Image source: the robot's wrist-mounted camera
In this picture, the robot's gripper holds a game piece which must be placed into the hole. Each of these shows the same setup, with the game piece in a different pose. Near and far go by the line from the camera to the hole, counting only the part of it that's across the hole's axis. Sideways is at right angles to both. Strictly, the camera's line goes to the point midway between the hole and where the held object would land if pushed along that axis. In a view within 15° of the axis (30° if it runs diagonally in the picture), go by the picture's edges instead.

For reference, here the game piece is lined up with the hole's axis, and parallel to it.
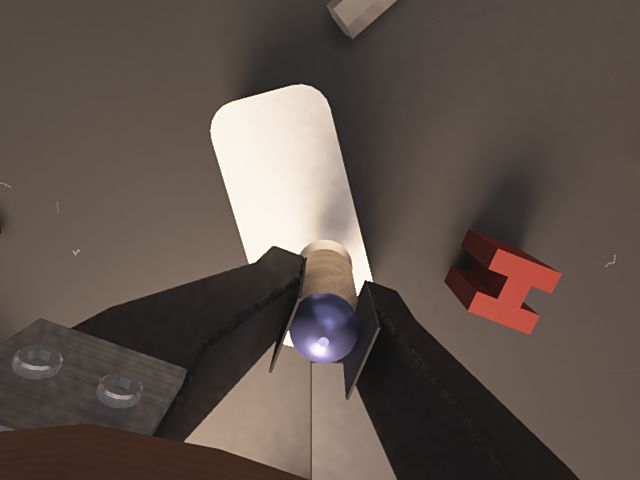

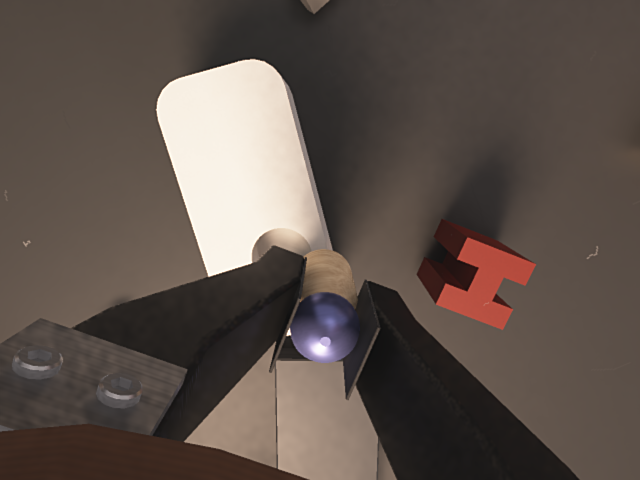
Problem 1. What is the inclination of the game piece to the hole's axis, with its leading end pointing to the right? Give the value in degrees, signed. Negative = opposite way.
-1
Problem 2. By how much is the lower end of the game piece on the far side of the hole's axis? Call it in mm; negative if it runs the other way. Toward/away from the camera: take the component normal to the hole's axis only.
3.8

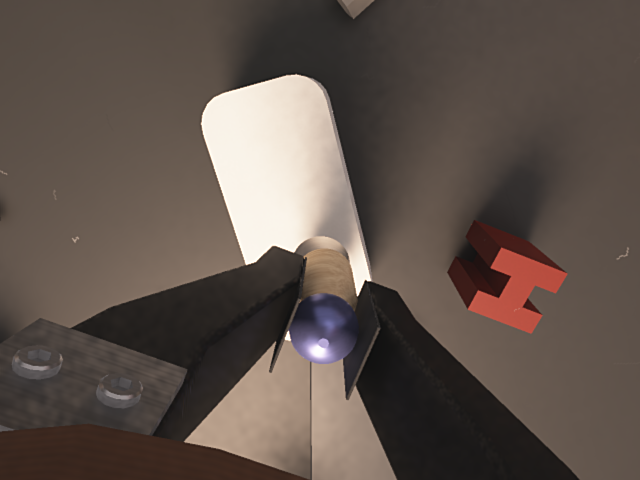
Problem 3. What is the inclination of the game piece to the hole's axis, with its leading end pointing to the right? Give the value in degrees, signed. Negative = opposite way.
-2
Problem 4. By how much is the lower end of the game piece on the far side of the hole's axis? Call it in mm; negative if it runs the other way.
1.2

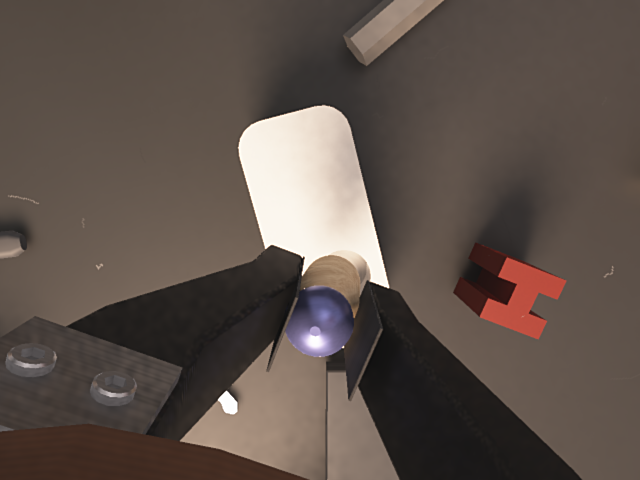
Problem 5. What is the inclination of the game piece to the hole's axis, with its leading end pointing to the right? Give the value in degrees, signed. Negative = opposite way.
6
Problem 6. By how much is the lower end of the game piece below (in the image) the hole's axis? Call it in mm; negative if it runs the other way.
-2.3

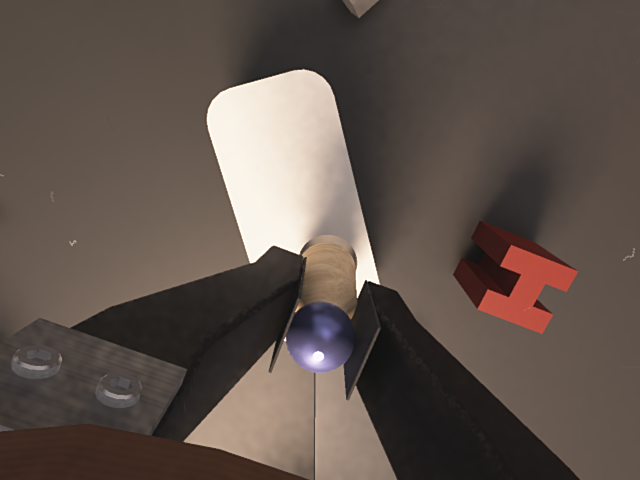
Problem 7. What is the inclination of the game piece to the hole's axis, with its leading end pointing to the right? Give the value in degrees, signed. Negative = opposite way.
1
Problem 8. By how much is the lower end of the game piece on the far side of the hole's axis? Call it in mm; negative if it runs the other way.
0.6

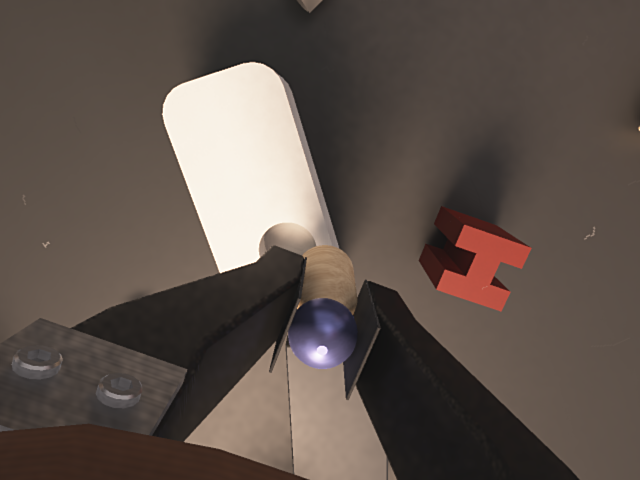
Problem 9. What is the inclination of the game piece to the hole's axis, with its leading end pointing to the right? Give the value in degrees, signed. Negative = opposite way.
0
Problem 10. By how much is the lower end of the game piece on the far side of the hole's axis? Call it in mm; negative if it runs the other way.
2.5

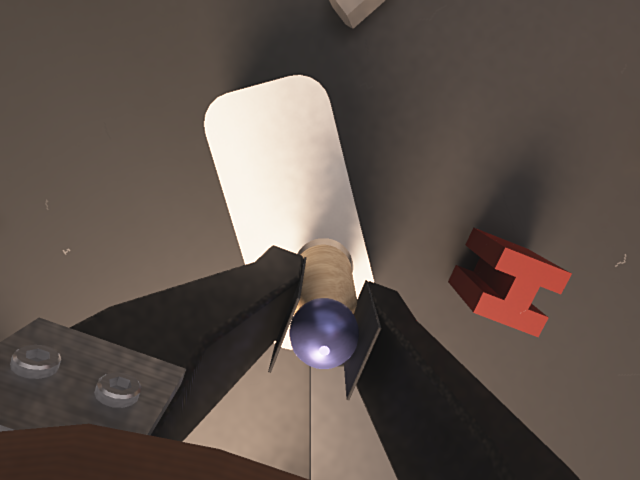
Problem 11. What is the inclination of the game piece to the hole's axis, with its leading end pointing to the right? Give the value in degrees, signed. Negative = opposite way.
-1
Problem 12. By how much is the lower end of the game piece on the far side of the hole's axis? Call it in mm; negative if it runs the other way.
0.4

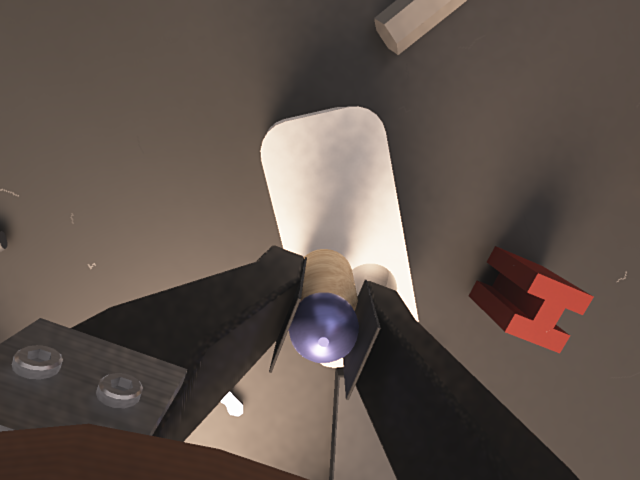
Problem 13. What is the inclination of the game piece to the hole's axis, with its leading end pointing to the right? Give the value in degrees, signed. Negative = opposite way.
4
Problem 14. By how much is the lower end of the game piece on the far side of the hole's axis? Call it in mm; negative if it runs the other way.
-13.0
